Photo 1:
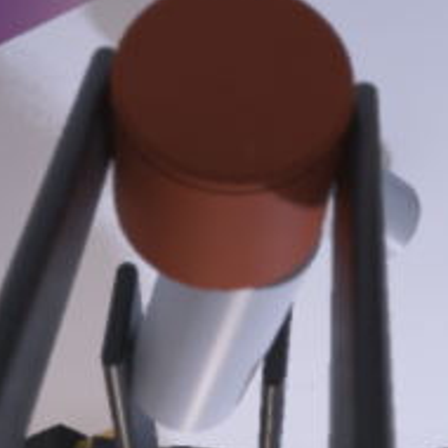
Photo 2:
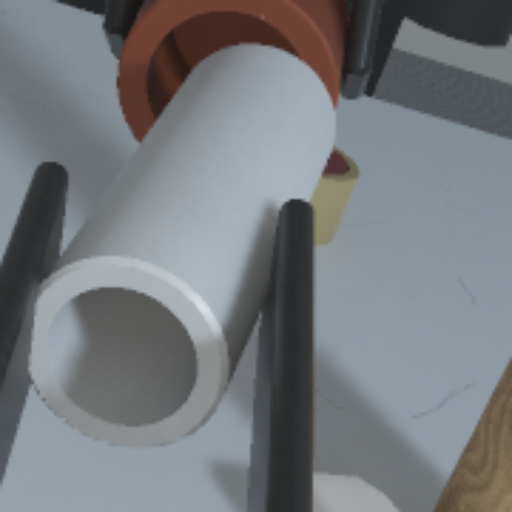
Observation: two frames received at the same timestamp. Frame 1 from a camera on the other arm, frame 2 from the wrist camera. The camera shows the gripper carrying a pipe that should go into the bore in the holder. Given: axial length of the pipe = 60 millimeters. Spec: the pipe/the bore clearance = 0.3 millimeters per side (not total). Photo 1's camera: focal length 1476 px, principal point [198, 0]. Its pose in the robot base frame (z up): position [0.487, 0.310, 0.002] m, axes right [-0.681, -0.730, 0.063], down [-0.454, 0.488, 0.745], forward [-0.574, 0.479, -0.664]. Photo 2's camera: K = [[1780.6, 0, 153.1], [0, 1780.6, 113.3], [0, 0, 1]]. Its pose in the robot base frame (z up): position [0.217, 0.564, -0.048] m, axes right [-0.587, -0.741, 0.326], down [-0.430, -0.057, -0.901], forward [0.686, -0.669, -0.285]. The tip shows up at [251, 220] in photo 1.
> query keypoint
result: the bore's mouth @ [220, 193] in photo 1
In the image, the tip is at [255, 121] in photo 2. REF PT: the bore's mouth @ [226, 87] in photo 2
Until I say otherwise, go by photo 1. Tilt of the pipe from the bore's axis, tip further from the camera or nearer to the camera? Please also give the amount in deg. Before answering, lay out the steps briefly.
Tip at [251, 220]
50 mm back along its center line: [195, 354]
If it were straight, that would be at [229, 362]
The difference has a component of 2.4 px further from the camera
At about 5.96 px/mm, that's 2.4 / 5.96 = 0.4 mm
Its rear end leans asin(0.4 / 50) = 0° that way
Answer: 0 degrees

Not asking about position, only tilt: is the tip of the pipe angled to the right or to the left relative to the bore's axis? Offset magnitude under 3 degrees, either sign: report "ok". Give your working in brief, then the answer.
Tip at [251, 220]
50 mm back along its center line: [195, 354]
If it were straight, that would be at [229, 362]
The difference has a component of 34.6 px to the left
At about 6.25 px/mm, that's 34.6 / 6.25 = 5.5 mm
Its rear end leans asin(5.5 / 50) = 6° that way, so its tip points to the right
Answer: right

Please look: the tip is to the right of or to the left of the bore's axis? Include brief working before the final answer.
Tip at [251, 220], bore at [220, 193]
Gap along the axis ≈ 7.6 mm
Pushed straight in, it lands at [255, 193]
Its miss has a component of 34.8 px to the right
Scale that way ≈ 7.8 px/mm
Offset = 34.8 / 7.8 = 4.5 mm
Answer: right
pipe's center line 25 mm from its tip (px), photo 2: [208, 203]
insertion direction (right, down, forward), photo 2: [0.14, -0.37, 0.92]
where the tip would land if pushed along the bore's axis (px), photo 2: [261, 98]
